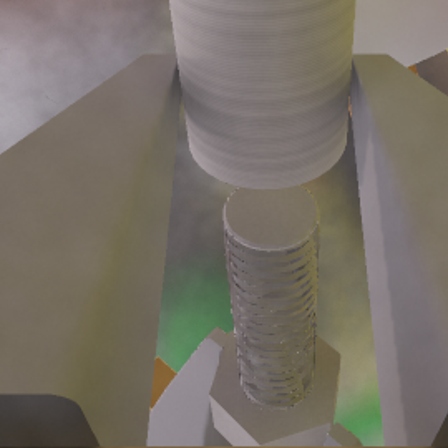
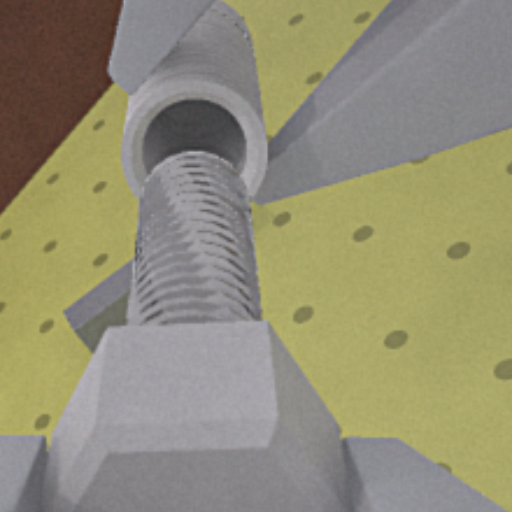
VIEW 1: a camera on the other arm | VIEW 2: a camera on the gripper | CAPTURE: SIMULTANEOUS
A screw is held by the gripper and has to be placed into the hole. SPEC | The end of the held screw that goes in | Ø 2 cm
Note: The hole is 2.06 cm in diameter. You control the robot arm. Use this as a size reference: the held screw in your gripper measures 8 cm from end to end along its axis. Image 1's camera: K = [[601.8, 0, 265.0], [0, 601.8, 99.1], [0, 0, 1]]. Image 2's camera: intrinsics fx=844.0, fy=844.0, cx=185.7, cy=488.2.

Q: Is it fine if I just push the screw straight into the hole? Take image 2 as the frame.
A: Yes. It's lined up and straight, so push it straight in.
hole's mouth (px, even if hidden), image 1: [267, 133]
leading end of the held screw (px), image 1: [270, 209]
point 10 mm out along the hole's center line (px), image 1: [269, 173]
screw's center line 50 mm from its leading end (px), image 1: [275, 349]
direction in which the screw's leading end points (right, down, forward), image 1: [-0.03, -0.80, -0.59]
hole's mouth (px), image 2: [194, 157]
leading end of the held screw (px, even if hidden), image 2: [194, 203]
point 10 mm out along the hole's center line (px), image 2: [194, 180]
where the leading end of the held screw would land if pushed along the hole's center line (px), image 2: [195, 157]
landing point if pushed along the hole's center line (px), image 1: [268, 133]
